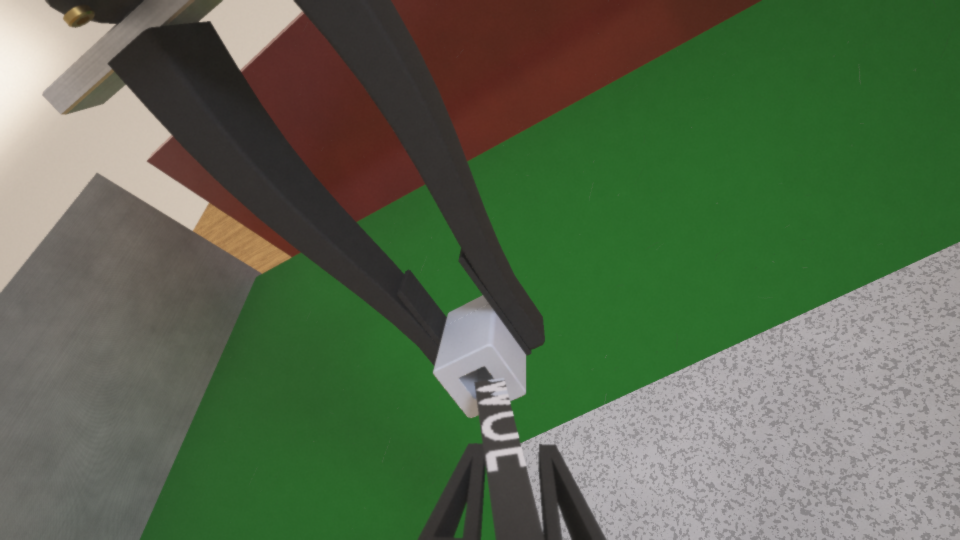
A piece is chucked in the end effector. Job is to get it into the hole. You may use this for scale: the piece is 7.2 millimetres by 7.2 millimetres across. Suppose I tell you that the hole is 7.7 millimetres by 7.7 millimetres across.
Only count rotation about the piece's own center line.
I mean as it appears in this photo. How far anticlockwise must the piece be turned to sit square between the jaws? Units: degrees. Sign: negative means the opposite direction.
-6
